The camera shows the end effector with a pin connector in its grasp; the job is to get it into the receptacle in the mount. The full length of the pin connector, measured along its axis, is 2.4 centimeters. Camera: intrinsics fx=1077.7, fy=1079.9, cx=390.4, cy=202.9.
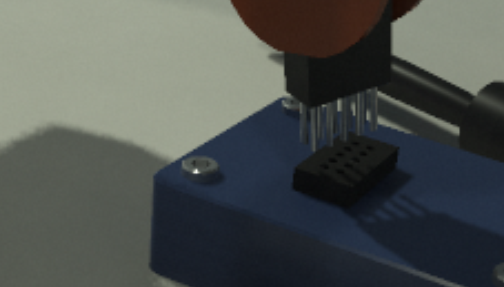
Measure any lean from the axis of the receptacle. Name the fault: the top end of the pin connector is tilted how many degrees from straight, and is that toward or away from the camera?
6 degrees toward the camera

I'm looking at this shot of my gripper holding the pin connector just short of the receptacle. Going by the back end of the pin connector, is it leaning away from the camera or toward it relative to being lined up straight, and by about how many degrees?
Toward the camera, 6°

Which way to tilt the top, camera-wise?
Away from the camera.

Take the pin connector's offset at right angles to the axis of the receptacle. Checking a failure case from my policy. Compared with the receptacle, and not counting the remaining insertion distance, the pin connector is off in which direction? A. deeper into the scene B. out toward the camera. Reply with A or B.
B

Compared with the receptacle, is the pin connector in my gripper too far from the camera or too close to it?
It's too close to the camera.

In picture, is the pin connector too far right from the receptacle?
No

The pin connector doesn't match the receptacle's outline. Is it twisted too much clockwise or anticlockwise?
clockwise

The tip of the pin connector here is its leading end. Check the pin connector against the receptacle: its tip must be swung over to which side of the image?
Left

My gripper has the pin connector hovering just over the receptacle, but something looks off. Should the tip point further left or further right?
Further left.
